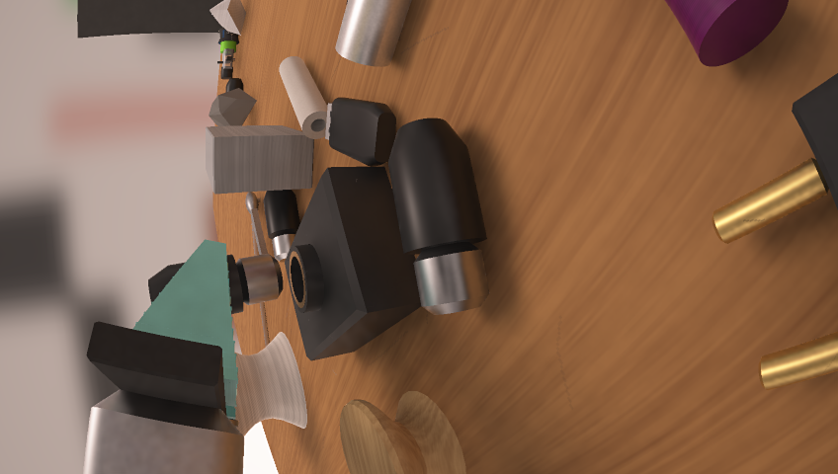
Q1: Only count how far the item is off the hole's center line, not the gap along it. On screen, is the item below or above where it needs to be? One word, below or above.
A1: above

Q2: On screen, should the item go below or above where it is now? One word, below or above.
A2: below

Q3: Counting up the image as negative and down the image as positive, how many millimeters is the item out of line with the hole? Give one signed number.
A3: -2.2 mm

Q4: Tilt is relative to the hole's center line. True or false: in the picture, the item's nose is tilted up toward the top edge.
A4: True

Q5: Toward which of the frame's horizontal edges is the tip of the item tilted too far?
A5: Toward the top edge

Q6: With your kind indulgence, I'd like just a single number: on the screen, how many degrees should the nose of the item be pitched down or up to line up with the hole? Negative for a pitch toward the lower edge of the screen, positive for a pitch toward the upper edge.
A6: -3°
